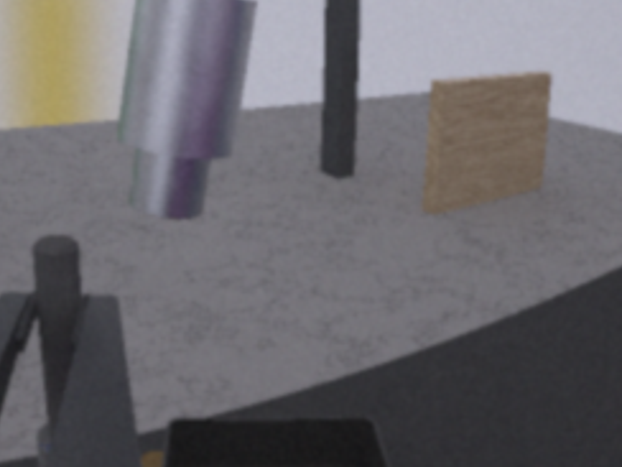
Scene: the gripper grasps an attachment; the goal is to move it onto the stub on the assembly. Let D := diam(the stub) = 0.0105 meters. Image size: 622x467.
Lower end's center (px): (165, 207)
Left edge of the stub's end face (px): (36, 241)
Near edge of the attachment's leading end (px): (168, 219)
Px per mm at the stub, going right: 4.5
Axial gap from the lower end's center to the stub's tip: 1.5 mm
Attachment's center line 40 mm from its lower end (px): (190, 42)
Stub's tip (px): (55, 240)
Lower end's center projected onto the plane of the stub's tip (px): (165, 213)
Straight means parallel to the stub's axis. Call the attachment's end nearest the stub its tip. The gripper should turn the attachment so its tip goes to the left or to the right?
So the tip goes to the right.
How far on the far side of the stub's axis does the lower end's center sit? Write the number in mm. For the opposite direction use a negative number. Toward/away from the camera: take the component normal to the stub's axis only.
17.0
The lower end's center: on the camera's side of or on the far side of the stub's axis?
Far side
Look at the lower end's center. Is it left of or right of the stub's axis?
Right
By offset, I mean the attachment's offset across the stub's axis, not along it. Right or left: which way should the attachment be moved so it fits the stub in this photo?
left
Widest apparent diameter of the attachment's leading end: 76 px
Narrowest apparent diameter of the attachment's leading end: 22 px
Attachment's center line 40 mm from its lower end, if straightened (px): (164, 41)
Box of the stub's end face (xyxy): [36, 234, 74, 247]
